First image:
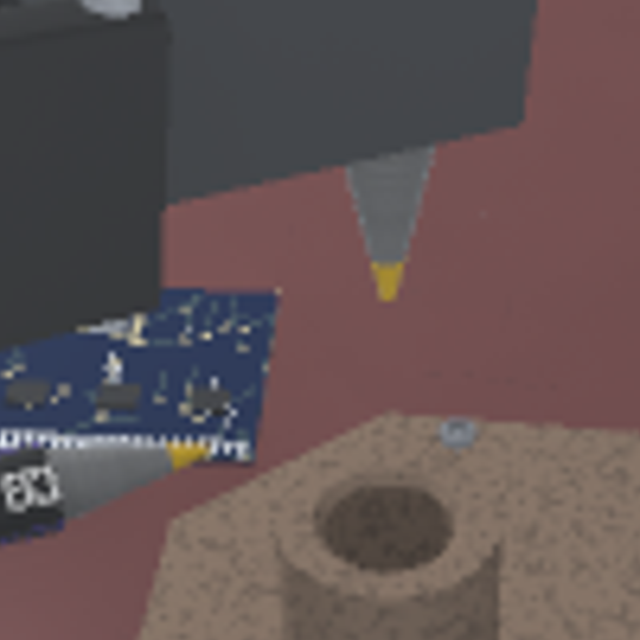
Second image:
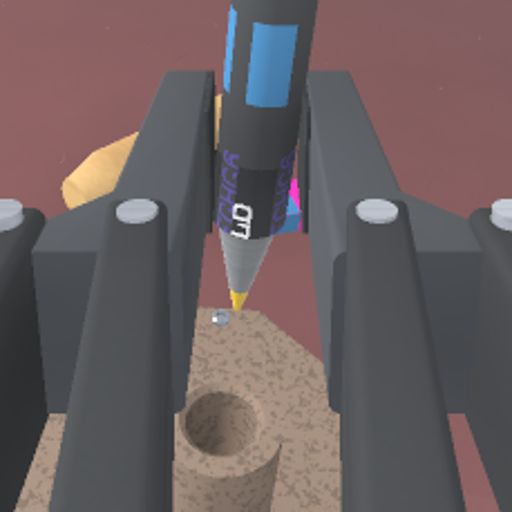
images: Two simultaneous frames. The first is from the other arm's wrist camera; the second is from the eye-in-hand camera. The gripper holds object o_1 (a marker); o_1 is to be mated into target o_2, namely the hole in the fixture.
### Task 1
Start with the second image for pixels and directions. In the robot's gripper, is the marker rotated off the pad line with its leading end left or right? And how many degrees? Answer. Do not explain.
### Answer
left, 6°
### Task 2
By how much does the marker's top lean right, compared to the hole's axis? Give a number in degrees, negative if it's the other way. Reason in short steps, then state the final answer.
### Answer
Leading end at (237, 307)
50 mm back along its center line: (263, 90)
If it were straight, that would be at (263, 91)
The difference has a component of 0.1 px left
At about 6.05 px/mm, that's 0.1 / 6.05 = 0.0 mm
Its top leans asin(0.0 / 50) = 0° that way
=> 0
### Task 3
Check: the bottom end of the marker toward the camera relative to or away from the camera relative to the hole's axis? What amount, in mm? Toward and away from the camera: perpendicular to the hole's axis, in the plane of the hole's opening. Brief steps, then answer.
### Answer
The second image: leading end at (237, 307), hole at (222, 418)
The first image: leading end at (388, 298), hole at (388, 519)
Let g be the gap along the axis, d the offset away from the second image's camera, and s the offset to the right in the second image
s ≈ 0.3 mm
In the second image it looks 19.8 mm out along the axis: 0.6 g + 0.8 d = 19.8
In the first image it looks 0.3 mm across the axis (right is positive): 0.84 d + 0.54 s = 0.3
Solving: g = 32.8 mm, d = 0.2 mm
=> away, 0.2 mm
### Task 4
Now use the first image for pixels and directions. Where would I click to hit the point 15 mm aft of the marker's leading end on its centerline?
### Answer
(387, 184)
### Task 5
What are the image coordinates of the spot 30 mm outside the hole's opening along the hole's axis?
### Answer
(385, 318)
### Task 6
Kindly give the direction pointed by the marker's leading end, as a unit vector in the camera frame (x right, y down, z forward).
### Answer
[-0.05, 0.71, 0.70]
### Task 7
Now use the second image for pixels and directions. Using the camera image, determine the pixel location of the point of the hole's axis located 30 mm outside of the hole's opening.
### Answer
(234, 318)
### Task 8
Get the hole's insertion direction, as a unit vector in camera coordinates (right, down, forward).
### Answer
[-0.10, 0.87, 0.49]
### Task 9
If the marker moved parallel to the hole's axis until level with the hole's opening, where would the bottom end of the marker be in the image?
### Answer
(223, 417)
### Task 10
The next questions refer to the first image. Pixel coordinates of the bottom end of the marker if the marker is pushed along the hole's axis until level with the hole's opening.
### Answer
(391, 520)
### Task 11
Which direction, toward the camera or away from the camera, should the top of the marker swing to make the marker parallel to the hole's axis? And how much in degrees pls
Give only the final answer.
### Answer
0°
